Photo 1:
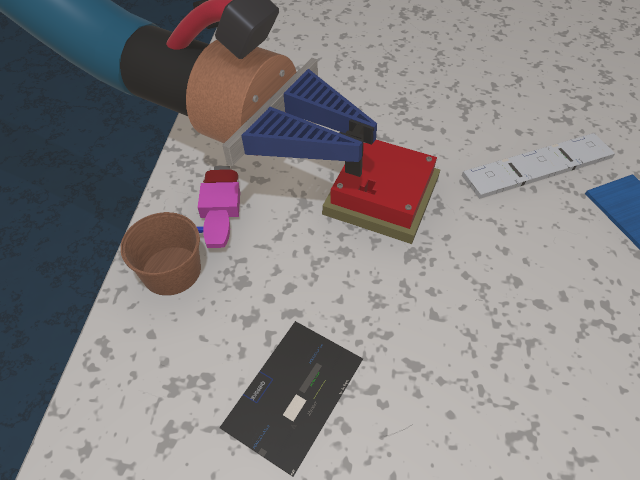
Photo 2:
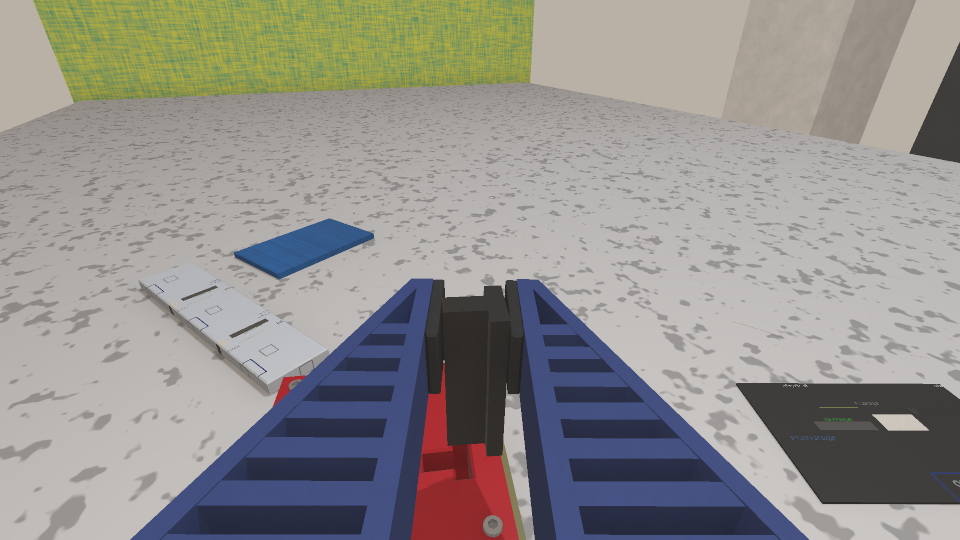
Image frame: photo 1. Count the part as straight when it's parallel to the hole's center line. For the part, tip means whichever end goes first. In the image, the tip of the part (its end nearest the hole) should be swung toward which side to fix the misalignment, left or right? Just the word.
left
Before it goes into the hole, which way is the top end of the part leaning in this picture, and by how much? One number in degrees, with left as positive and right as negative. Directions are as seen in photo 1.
2°
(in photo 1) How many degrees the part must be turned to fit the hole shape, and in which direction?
3° counterclockwise
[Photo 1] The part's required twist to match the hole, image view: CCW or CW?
CCW
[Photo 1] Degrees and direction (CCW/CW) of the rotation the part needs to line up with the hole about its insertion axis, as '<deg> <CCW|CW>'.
3 CCW
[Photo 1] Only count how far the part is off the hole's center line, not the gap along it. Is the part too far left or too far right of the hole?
left
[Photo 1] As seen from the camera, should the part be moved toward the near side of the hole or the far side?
far
